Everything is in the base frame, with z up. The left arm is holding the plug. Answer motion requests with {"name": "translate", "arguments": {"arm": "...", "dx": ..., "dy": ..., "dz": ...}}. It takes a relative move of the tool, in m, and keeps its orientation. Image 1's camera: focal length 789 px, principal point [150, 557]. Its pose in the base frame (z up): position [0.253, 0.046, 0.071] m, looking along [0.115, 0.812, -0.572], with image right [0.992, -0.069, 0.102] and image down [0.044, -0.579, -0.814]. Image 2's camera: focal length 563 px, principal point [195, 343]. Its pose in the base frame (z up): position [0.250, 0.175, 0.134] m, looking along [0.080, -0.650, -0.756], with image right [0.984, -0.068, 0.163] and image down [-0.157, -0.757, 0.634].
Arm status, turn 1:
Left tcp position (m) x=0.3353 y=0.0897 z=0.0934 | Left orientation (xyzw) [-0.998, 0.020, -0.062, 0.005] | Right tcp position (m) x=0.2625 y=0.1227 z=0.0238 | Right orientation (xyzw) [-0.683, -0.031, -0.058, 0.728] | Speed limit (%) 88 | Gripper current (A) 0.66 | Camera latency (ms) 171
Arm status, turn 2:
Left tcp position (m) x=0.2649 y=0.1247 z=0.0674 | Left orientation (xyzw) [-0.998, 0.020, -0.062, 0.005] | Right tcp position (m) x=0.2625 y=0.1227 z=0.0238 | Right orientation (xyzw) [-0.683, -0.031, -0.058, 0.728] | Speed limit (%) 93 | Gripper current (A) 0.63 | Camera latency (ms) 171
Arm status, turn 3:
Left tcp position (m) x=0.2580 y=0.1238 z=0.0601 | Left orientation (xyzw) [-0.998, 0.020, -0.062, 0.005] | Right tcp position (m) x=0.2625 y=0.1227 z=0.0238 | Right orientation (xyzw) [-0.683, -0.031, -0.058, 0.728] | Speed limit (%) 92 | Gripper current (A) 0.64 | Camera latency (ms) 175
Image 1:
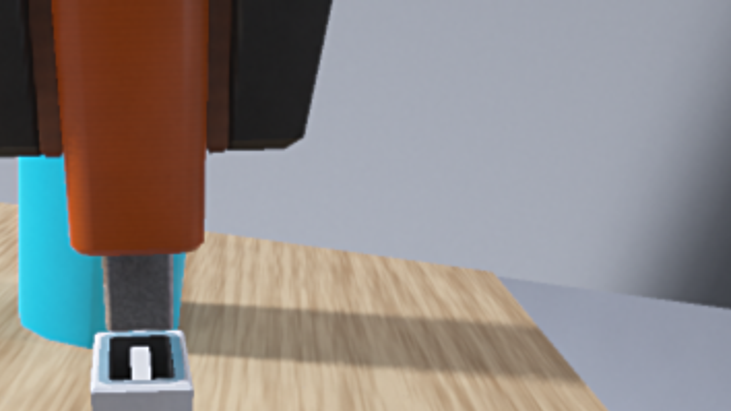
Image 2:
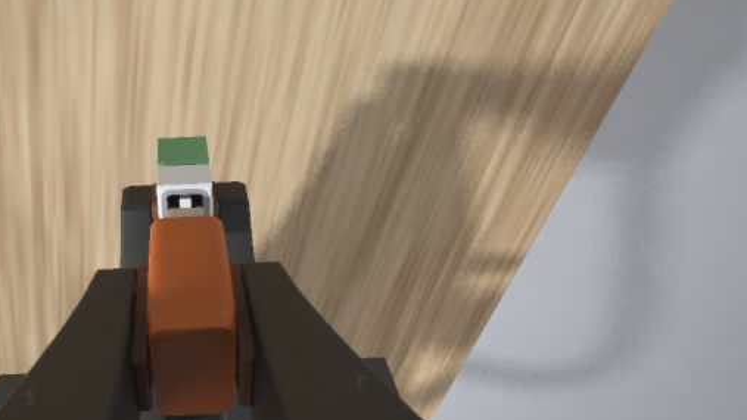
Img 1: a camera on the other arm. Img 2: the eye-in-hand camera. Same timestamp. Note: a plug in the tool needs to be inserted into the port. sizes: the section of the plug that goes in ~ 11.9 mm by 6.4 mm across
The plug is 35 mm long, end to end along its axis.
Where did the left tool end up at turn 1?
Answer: x=0.3353 y=0.0897 z=0.0934
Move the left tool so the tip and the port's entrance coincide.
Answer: {"name": "translate", "arguments": {"arm": "left", "dx": 0.0006, "dy": 0.0000, "dz": -0.0047}}
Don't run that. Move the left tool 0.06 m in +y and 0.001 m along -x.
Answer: {"name": "translate", "arguments": {"arm": "left", "dx": -0.0010, "dy": 0.0600, "dz": 0.0000}}
